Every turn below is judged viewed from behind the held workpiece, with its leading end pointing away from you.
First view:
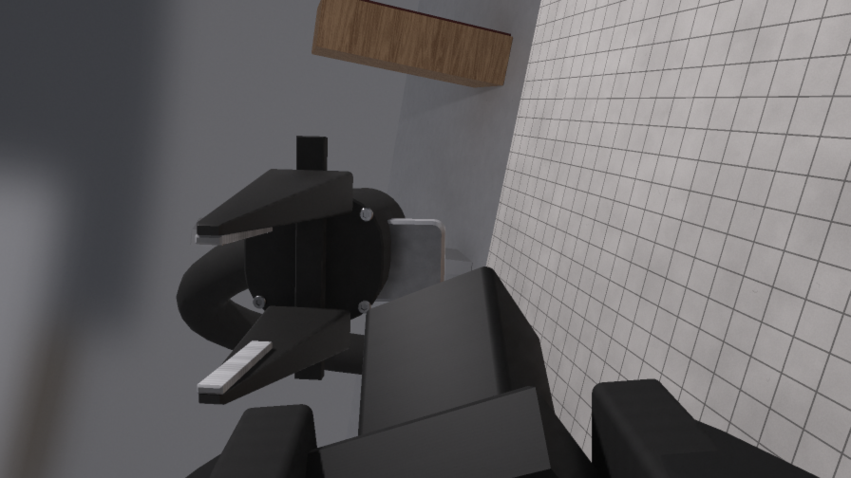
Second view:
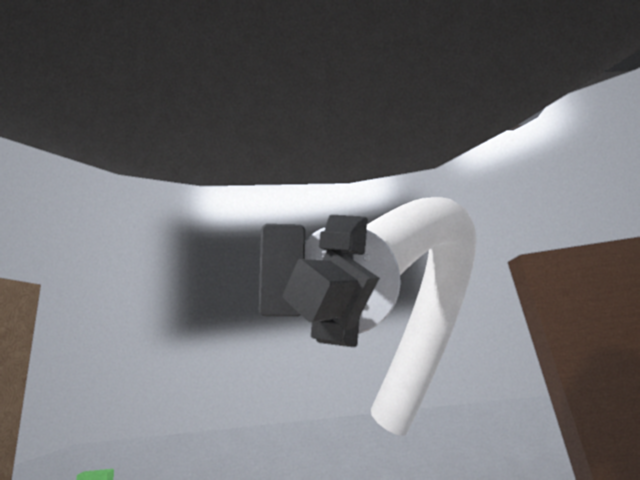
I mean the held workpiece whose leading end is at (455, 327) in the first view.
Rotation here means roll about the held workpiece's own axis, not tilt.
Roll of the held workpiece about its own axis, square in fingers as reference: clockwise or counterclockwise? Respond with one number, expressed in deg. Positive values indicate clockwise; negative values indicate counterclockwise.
-25.7
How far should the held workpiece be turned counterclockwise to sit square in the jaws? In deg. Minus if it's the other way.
-25.7
